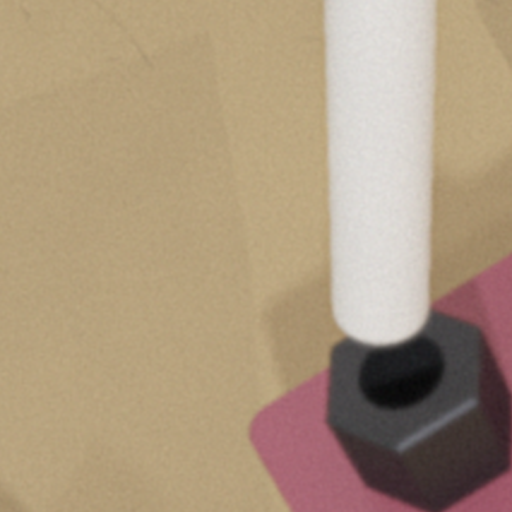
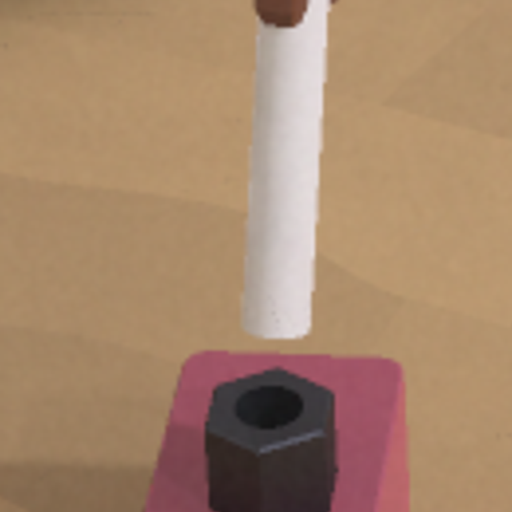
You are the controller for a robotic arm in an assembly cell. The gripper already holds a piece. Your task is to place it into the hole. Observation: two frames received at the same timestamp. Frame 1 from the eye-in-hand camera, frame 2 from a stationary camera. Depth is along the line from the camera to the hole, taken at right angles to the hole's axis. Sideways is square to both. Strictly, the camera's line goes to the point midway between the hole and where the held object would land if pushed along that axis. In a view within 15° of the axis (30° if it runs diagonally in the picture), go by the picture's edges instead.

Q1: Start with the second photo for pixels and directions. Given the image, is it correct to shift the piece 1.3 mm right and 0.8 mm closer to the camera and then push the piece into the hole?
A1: Not yet. That move goes the wrong way. Swing the piece's top 6 degrees left and 17 degrees closer to the camera, pivoting on its tip. Shift the piece 1.3 mm left and 0.8 mm closer to the camera. Then guide it straight in.
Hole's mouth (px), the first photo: (401, 371)
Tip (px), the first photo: (380, 306)
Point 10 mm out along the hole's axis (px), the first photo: (366, 307)
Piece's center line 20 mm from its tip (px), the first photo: (380, 132)
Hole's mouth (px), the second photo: (268, 407)
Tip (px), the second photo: (275, 327)
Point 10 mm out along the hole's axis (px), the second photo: (264, 336)
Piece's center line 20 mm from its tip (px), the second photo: (285, 158)
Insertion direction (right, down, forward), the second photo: [0.03, 0.89, 0.45]
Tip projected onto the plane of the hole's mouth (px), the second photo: (280, 402)
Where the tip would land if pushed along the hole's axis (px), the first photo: (416, 374)

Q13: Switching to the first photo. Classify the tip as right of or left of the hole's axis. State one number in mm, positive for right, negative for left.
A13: +1.1
